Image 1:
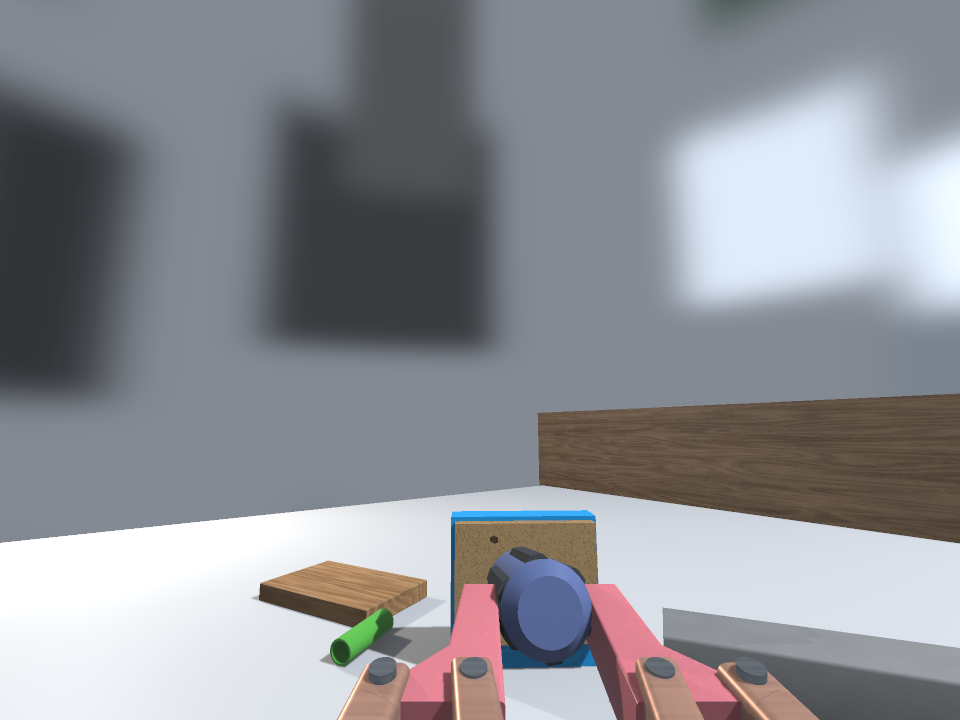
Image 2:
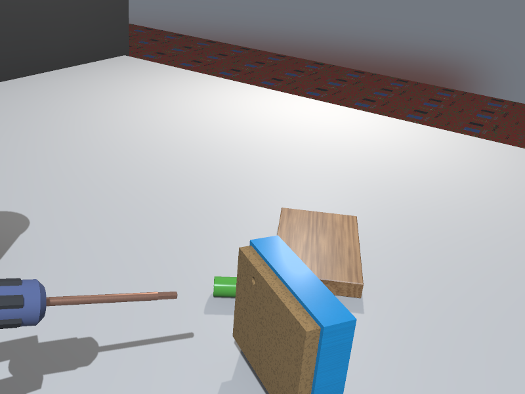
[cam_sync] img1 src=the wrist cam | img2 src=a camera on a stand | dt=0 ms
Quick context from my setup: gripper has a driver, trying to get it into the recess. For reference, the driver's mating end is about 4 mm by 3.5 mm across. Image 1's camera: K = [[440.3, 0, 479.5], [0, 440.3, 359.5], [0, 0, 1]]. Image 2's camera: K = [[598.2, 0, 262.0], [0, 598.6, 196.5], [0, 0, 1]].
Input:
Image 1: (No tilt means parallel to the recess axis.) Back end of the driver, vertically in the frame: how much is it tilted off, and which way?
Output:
10.9°, up

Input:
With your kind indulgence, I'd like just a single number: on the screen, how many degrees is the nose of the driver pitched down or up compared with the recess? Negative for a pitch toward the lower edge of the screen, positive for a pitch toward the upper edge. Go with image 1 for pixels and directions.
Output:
-10.9°

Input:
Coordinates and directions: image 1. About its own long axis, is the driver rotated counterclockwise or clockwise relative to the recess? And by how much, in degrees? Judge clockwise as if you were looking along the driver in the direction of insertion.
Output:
Hard to tell from this view: somewhere between 19.0° clockwise and 12.0° counterclockwise. A closer look or another angle would help.

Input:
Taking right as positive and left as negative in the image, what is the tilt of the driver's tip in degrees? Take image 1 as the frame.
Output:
-2.1°
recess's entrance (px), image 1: (493, 539)
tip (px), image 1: (497, 564)
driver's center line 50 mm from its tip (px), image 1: (513, 578)
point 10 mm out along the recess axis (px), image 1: (495, 544)
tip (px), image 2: (176, 295)
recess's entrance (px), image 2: (253, 280)
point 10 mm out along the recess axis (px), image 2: (235, 284)
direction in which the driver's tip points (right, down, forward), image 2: [0.85, 0.04, 0.52]
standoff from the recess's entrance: 41 mm
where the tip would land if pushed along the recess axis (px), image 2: (252, 280)
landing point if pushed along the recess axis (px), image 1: (491, 540)

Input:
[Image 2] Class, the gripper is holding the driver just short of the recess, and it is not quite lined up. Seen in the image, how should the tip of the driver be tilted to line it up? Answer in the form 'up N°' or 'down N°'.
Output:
up 7.4°

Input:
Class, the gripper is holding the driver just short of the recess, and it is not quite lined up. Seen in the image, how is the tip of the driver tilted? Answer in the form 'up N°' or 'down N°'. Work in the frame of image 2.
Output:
down 7.4°
